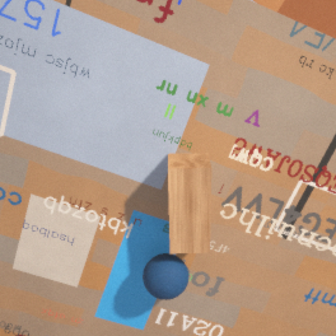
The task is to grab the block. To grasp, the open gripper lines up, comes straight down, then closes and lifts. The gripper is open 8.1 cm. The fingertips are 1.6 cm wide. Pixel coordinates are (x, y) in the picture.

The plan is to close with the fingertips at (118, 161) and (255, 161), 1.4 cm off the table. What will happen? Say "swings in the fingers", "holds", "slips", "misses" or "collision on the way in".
holds
